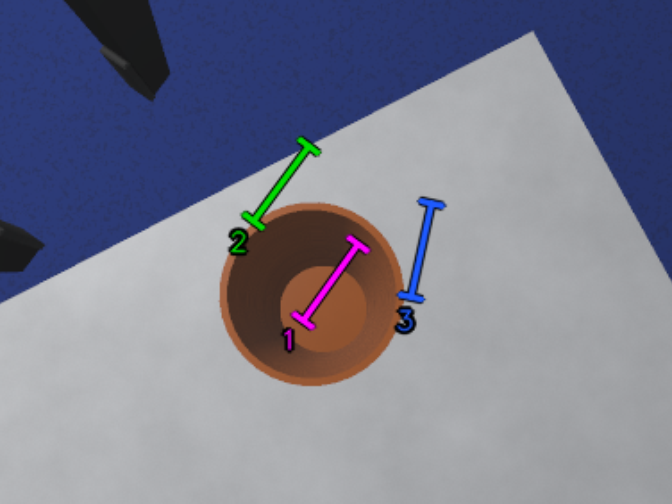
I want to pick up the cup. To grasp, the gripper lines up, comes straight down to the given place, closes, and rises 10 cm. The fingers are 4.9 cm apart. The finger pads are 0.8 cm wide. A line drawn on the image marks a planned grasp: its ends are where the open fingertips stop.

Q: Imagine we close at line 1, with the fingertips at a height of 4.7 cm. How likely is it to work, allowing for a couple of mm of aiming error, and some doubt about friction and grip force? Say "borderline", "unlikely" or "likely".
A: unlikely
